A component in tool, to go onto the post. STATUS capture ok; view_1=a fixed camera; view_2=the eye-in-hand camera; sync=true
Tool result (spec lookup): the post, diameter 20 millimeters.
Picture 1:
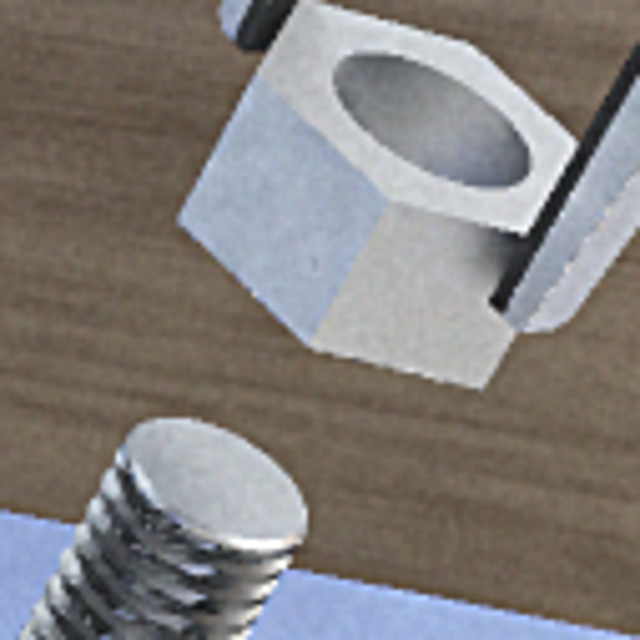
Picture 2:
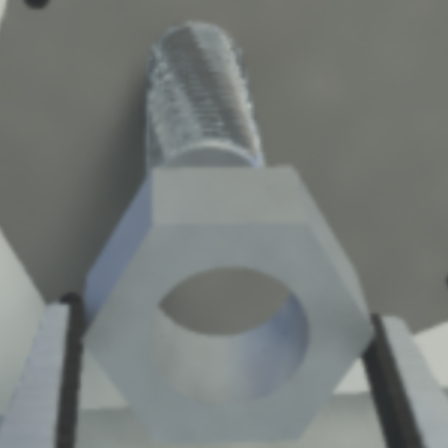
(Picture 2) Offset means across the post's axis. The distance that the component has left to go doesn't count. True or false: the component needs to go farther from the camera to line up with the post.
True

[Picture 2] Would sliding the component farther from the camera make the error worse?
No
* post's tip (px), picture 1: (219, 478)
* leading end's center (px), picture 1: (350, 266)
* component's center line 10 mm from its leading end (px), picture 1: (398, 180)
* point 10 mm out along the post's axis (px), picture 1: (264, 397)
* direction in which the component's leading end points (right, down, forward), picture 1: [-0.41, 0.72, 0.56]
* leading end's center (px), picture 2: (221, 273)
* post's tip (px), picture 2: (209, 199)
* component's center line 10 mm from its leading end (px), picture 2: (225, 309)
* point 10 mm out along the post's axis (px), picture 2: (212, 228)
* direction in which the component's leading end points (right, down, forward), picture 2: [-0.03, -0.45, 0.89]
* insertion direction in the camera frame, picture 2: [-0.03, -0.45, 0.89]
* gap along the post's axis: 26.0 mm
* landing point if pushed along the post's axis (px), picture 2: (212, 193)
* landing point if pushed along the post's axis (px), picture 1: (230, 481)

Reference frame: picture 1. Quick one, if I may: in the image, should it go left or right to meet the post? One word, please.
left

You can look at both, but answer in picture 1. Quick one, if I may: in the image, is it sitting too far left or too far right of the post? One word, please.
right
